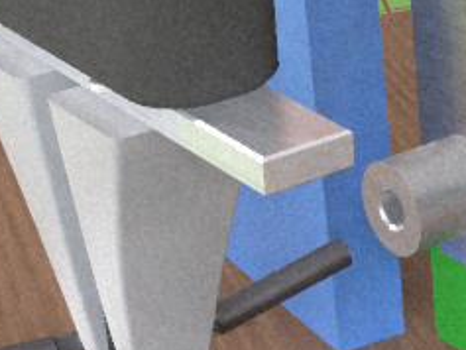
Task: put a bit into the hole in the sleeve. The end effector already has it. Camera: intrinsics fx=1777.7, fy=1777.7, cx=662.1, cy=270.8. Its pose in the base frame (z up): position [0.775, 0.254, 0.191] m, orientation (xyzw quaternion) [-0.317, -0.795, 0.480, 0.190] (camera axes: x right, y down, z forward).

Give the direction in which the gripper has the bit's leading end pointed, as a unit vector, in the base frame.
[-0.99, 0.02, 0.16]

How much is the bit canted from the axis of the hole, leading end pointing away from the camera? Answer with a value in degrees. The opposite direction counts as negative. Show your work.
If it were straight, the bit would be seen about 62° from end-on
It's seen about 68° from end-on
Its back end leans 68 - 62 = 6° away from the camera, so its leading end points toward the camera
Answer: -6

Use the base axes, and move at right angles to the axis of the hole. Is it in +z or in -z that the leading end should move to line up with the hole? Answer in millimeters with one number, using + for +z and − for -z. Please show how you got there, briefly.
Move down in the image ≈ -4.3 mm, along [0.00, 0.50, -0.86]
Move away from the camera ≈ -0.2 mm, along [0.00, -0.86, -0.50]
z: -4.3 × -0.86 + -0.2 × -0.5 = 3.8 mm
Answer: 3.8

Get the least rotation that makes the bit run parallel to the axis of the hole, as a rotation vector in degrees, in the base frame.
[0, -9, 1]

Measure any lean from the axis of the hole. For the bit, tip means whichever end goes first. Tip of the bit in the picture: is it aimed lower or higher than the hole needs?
higher

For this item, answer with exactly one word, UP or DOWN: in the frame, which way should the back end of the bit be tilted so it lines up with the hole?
UP

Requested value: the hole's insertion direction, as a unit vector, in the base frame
[-1.00, 0.00, 0.00]

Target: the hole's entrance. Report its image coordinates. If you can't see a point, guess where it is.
(391, 209)

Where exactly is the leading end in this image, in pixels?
(345, 250)

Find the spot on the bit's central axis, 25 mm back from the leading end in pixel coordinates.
(230, 312)

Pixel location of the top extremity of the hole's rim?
(383, 191)

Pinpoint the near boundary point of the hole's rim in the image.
(400, 206)

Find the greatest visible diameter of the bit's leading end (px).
25 px

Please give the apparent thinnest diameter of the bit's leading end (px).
9 px

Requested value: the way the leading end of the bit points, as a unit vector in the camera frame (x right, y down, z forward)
[0.73, -0.45, 0.51]

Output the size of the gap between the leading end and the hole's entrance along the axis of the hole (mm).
12.1 mm

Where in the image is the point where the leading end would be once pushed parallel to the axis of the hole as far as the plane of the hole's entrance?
(398, 230)
